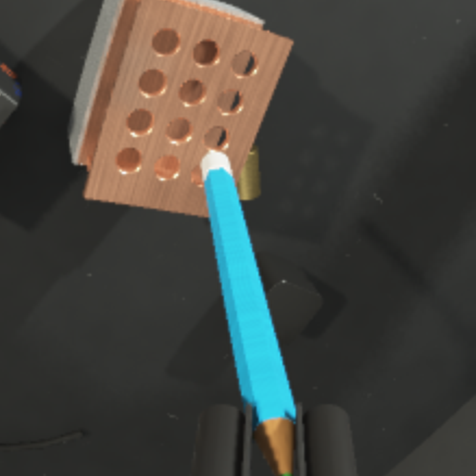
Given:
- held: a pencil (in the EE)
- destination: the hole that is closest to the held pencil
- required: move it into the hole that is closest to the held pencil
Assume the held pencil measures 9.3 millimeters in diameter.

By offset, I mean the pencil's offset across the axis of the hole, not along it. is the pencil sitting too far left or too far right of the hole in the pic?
too far right
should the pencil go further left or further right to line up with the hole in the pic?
further left
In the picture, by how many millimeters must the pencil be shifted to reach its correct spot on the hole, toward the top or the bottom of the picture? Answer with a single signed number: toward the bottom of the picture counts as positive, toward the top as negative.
+2.3 mm
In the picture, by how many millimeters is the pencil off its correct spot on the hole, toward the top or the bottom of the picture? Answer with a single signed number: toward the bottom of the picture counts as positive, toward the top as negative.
-2.3 mm
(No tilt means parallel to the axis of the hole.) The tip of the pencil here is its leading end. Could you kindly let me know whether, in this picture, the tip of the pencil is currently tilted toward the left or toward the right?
The tip is tilted toward the right.
